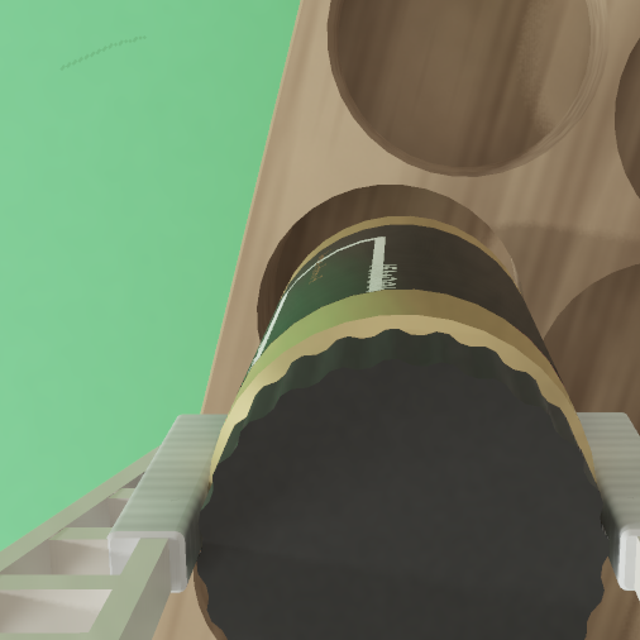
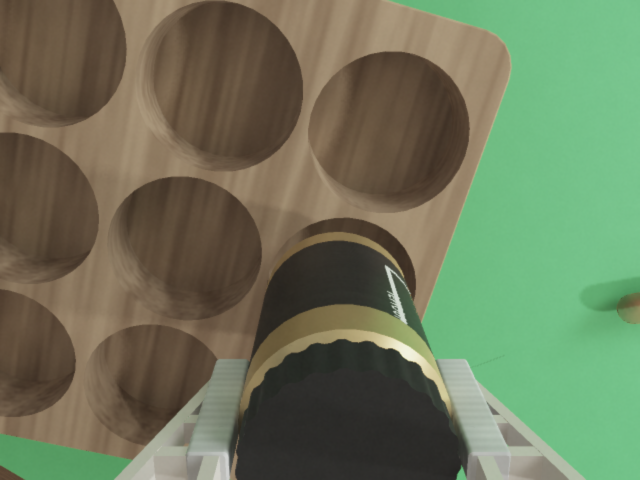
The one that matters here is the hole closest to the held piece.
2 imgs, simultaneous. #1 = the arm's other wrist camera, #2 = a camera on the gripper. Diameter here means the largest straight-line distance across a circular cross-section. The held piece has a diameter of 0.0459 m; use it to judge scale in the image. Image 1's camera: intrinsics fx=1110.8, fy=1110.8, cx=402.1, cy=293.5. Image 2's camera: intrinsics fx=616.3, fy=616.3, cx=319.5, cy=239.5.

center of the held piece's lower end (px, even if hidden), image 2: (336, 297)
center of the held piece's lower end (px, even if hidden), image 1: (401, 339)
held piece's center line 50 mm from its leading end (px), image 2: (341, 374)
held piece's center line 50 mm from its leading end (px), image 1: (402, 435)
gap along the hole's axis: 10.5 mm

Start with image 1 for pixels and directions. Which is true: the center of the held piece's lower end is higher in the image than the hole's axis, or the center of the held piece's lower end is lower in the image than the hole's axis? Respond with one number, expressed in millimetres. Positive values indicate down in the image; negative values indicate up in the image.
1.5

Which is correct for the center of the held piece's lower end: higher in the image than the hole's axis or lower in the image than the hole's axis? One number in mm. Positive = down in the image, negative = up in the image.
1.5

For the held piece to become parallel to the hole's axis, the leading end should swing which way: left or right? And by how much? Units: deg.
right, 2 degrees
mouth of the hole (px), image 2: (341, 288)
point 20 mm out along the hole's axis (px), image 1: (386, 343)
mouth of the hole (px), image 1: (390, 318)
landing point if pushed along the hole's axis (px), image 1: (403, 326)
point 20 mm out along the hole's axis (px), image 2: (345, 314)

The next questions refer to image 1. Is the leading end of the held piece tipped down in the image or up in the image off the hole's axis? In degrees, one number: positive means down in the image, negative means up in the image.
-2

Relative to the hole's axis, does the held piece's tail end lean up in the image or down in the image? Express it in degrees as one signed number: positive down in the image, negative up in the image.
2
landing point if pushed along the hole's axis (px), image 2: (334, 284)

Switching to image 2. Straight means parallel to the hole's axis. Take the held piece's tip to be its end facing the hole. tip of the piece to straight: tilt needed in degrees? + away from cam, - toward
-2°

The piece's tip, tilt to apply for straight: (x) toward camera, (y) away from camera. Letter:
x

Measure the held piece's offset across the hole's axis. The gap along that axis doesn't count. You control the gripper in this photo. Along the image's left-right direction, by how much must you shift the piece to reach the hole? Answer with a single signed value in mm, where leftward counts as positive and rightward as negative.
-2.2 mm

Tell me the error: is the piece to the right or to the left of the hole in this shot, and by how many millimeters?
To the left, 2.2 millimeters
